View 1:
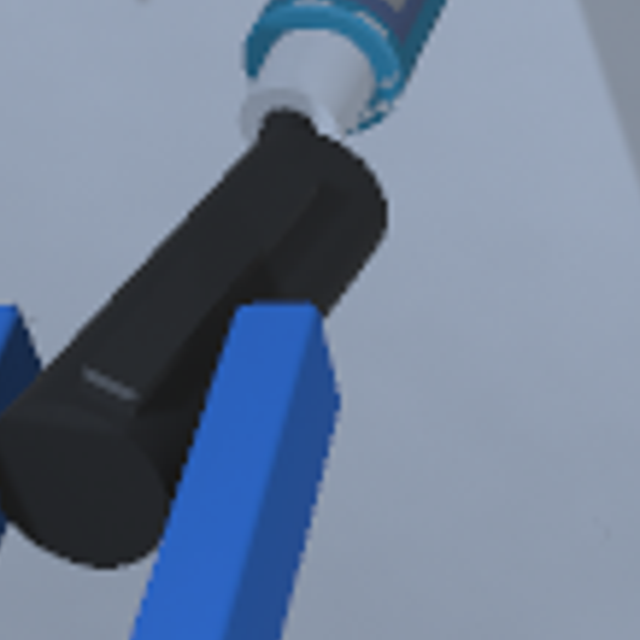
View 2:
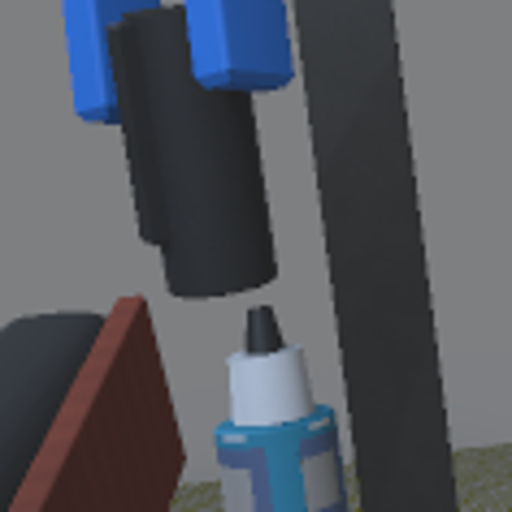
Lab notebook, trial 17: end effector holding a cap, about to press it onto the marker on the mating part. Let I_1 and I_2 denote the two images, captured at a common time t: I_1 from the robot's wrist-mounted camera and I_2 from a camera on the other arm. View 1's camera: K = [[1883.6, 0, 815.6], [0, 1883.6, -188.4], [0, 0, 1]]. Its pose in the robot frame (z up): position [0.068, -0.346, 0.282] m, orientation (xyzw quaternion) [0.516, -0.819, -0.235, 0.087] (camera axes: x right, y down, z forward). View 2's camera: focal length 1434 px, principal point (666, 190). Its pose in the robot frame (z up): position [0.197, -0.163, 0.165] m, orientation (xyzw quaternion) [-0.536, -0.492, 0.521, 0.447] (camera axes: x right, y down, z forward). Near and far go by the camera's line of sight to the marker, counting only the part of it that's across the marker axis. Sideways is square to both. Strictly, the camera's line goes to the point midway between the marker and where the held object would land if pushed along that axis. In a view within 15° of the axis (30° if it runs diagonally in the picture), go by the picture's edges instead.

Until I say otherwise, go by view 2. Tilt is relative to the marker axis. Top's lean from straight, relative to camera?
9° toward the camera.
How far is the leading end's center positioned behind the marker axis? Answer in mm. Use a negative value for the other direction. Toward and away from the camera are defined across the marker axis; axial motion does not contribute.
4.2
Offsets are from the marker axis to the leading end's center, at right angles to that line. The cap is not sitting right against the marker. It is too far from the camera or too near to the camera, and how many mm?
Too far from the camera, by 4.2 mm.
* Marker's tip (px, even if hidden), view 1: (266, 171)
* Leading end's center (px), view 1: (313, 199)
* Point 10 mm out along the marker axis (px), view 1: (228, 239)
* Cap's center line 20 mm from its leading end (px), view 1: (208, 324)
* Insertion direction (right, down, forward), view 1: [0.10, -0.47, 0.87]
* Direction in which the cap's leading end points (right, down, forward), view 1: [0.21, -0.36, 0.91]
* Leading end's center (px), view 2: (223, 283)
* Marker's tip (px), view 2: (259, 307)
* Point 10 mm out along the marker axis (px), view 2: (250, 240)
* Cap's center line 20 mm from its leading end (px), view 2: (202, 150)
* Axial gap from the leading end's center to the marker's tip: 4.0 mm
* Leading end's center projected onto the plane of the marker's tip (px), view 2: (227, 309)
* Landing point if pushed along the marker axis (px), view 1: (326, 172)
